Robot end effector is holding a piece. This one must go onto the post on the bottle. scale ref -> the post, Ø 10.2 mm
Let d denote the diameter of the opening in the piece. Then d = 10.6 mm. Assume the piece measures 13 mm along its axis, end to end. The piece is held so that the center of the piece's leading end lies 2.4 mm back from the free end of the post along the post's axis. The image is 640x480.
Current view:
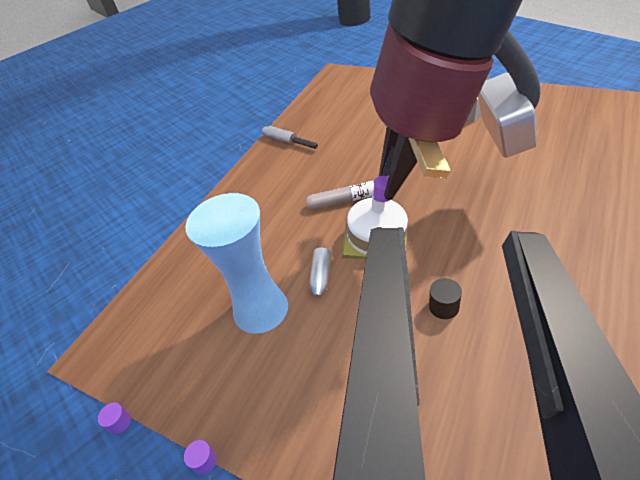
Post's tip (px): (378, 197)
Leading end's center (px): (383, 195)
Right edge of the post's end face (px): (385, 197)
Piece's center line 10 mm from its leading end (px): (383, 185)
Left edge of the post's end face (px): (371, 196)
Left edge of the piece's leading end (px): (372, 195)
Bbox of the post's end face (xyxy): [371, 192, 385, 201]
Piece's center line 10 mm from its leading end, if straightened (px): (383, 185)
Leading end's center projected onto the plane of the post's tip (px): (382, 198)
